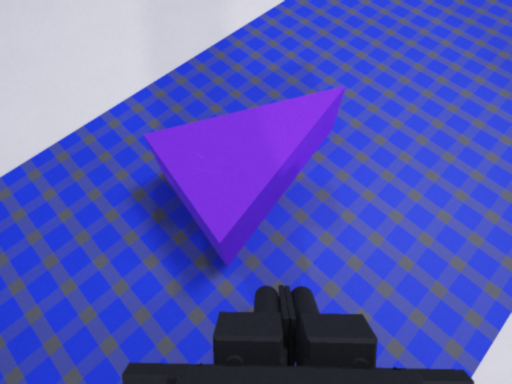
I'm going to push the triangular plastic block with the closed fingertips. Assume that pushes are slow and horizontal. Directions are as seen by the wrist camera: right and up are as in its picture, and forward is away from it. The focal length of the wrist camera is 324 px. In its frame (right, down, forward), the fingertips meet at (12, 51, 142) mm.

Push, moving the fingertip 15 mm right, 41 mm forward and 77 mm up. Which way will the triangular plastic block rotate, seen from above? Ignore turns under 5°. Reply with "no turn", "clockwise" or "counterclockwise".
counterclockwise
